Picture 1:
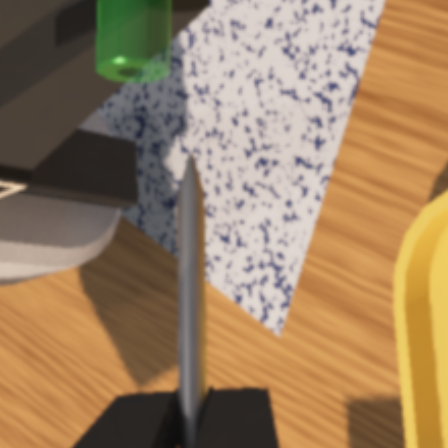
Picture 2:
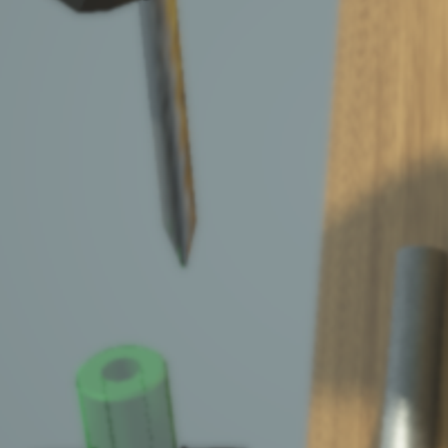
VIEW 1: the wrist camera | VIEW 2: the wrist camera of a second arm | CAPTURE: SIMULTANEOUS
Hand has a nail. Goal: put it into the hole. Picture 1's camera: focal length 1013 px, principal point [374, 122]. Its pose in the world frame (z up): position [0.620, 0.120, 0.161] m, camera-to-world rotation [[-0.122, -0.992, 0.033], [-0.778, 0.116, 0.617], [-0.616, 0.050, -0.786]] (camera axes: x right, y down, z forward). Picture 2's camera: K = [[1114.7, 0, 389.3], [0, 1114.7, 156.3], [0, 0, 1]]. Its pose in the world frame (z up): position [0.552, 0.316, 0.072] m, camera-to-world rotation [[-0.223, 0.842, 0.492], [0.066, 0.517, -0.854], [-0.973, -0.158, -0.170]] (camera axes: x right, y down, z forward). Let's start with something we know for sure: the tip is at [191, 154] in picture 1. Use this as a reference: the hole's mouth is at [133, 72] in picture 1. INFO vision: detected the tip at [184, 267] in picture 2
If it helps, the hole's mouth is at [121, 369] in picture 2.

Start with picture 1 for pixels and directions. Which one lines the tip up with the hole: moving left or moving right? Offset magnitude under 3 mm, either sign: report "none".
Left
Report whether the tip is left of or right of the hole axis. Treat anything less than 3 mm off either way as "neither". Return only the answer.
Right
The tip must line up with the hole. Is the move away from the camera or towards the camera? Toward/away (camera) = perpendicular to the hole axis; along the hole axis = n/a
Towards
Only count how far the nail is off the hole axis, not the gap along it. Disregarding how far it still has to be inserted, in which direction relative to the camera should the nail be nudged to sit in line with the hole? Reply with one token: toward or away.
toward
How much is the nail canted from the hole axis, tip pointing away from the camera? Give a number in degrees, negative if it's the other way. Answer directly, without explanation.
0
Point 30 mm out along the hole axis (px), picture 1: [129, 304]
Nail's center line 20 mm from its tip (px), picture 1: [192, 307]
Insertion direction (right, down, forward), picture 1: [-0.04, -0.96, 0.27]
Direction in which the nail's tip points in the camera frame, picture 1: [-0.05, -0.96, 0.26]
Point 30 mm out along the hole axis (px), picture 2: [82, 108]
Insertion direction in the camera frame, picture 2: [0.01, 0.90, 0.44]
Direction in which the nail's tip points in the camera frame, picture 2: [0.01, 0.90, 0.44]
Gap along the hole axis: 10.4 mm
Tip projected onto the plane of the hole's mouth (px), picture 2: [193, 349]
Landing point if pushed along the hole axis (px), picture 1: [191, 79]
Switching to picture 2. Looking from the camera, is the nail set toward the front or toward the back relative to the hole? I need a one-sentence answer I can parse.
It is set toward the back.
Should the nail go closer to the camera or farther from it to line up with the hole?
Closer
